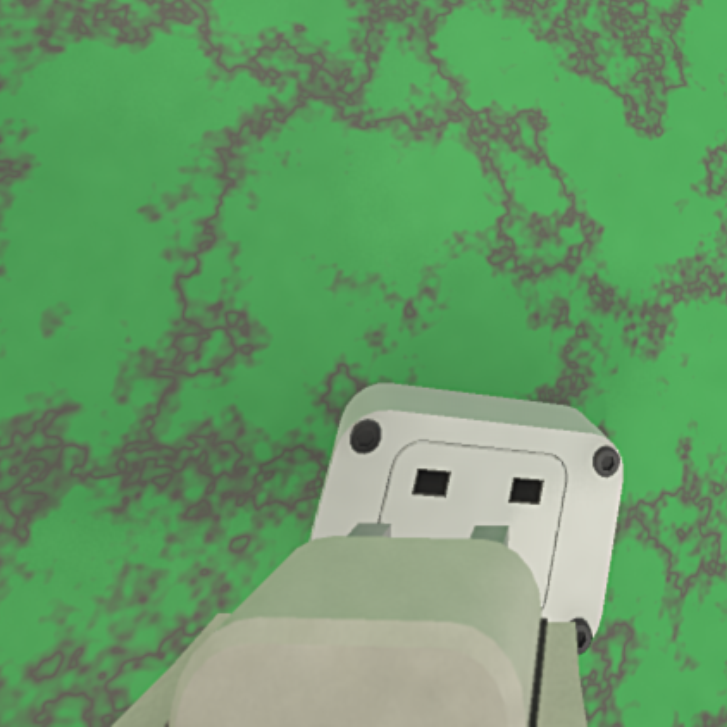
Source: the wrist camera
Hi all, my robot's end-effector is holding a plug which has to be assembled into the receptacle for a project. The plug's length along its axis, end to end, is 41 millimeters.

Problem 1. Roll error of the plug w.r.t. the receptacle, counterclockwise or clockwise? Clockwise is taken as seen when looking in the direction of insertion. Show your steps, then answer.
Across its leading end, its midline runs from (353, 592) to (507, 595)
Matched to the receptacle, that would run from (356, 575) to (505, 612)
So it's rolled about 11° counterclockwise
Final answer: Counterclockwise
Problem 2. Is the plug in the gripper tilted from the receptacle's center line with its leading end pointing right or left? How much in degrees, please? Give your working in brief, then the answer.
Leading end at (430, 594)
30 mm back along its center line: (369, 720)
If it were straight, that would be at (447, 723)
The difference has a component of 81.1 px left
At about 8.52 px/mm, that's 81.1 / 8.52 = 9.5 mm
Its tail end leans asin(9.5 / 30) = 18° that way, so its leading end points right
Final answer: Right, 18 degrees
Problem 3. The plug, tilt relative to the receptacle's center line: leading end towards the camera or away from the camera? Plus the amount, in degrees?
Away, 8 degrees
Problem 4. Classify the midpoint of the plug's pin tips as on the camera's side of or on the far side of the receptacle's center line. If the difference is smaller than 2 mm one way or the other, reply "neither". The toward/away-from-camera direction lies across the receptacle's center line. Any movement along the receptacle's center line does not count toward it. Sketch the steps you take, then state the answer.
Leading end at (430, 594), receptacle at (470, 534)
Gap along the axis ≈ 22.8 mm
Pushed straight in, it lands at (422, 532)
Its miss has a component of 20.7 px towards the camera
Scale that way ≈ 4.8 px/mm
Offset = 20.7 / 4.8 = 4.3 mm
Final answer: Camera's side
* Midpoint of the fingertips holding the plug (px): (397, 655)
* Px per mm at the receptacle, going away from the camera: 4.8
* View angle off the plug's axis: 29 degrees
